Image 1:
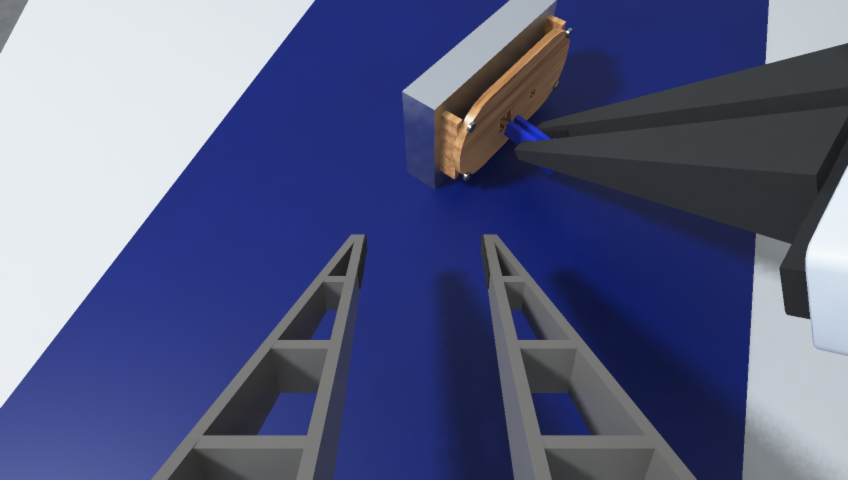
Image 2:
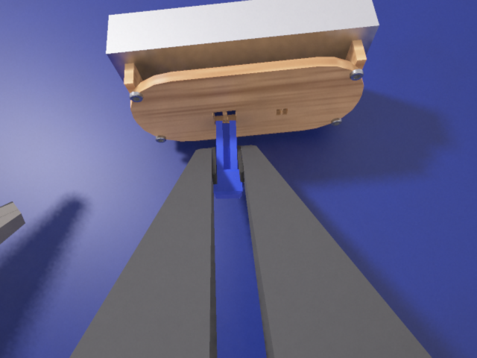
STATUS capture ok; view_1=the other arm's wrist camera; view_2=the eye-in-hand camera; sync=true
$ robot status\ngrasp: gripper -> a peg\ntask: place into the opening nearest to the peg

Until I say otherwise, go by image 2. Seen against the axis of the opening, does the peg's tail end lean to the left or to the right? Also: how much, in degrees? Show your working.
Leading end at (226, 124)
20 mm back along its center line: (227, 176)
If it were straight, that would be at (229, 173)
The difference has a component of 2.6 px to the left
At about 2.79 px/mm, that's 2.6 / 2.79 = 0.9 mm
Its tail end leans asin(0.9 / 20) = 3° that way, so its leading end points to the right
So: Left, 3°
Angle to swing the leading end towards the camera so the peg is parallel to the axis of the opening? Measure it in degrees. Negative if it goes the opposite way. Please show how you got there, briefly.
If it were straight, the peg would be seen about 60° from end-on
It's seen about 68° from end-on
Its tail end leans 68 - 60 = 8° further from the camera, so its leading end points nearer to the camera
So: -8
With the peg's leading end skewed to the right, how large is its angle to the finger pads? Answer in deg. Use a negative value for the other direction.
3
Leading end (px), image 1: (510, 124)
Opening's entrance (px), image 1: (505, 121)
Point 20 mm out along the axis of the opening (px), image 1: (544, 142)
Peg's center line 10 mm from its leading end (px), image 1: (528, 137)
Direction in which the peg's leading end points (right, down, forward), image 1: [-0.73, -0.63, 0.25]
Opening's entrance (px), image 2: (225, 117)
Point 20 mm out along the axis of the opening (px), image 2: (228, 166)
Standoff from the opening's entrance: 2.7 mm
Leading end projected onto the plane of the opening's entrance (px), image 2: (225, 117)
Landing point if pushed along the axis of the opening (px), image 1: (505, 121)
